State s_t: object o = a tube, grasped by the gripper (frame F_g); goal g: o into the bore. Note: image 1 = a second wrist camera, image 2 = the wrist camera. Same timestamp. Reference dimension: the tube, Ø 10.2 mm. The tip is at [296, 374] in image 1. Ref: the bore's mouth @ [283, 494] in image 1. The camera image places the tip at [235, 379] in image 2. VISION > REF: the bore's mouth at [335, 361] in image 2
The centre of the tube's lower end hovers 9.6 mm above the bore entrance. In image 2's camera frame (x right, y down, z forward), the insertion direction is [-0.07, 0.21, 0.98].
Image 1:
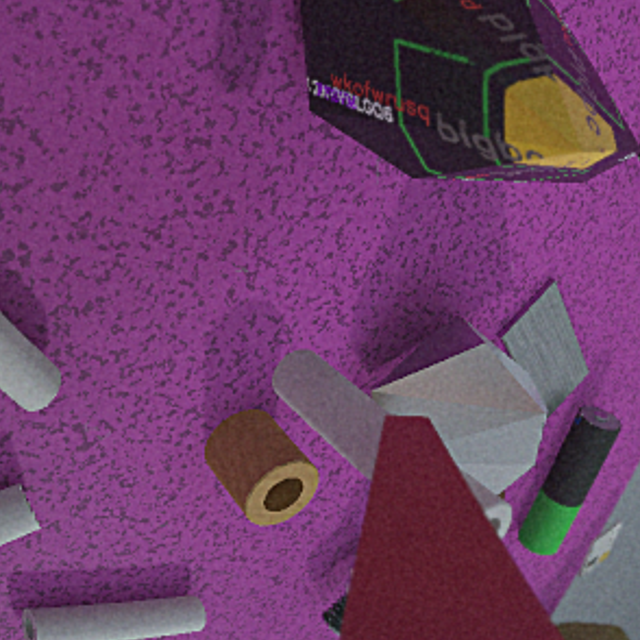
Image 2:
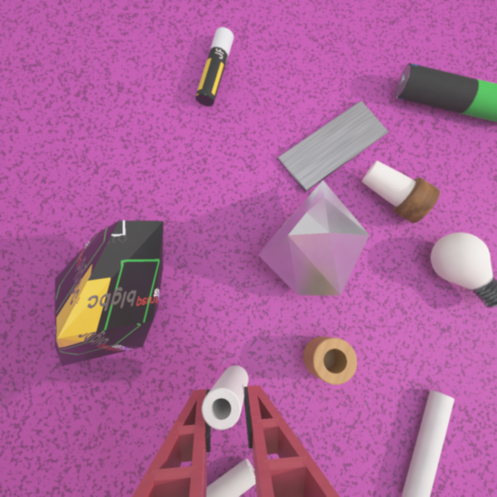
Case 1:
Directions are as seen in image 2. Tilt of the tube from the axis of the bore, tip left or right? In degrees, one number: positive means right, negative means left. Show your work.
Tip at [235, 379]
30 mm back along its center line: [228, 394]
If it were straight, that would be at [238, 393]
The difference has a component of 10.0 px left
At about 3.21 px/mm, that's 10.0 / 3.21 = 3.1 mm
Its tail end leans asin(3.1 / 30) = 6° that way, so its tip points right
Answer: 6

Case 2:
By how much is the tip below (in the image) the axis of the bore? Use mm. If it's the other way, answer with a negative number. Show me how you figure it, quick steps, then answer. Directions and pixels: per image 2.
Tip at [235, 379], bore at [335, 361]
Gap along the axis ≈ 9.6 mm
Pushed straight in, it lands at [234, 375]
Its miss has a component of 13.8 px down in the image
Scale that way ≈ 2.46 px/mm
Offset = 13.8 / 2.46 = 5.6 mm
Answer: 5.6

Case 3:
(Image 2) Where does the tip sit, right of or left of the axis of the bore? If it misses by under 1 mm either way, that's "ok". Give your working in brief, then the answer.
Tip at [235, 379], bore at [335, 361]
Gap along the axis ≈ 9.6 mm
Pushed straight in, it lands at [234, 375]
Its miss has a component of 100.9 px left
Scale that way ≈ 2.32 px/mm
Offset = 100.9 / 2.32 = 43.5 mm
Answer: left

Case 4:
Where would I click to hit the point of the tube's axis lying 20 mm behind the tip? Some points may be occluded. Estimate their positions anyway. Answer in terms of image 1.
[362, 431]

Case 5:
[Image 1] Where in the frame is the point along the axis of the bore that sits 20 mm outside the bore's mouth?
[335, 554]

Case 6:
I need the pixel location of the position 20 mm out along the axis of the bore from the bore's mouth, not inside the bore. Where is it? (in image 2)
[351, 366]

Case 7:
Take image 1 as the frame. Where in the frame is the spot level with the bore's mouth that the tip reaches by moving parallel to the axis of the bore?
[269, 345]

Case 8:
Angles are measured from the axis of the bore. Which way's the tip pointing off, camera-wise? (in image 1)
Away from the camera.
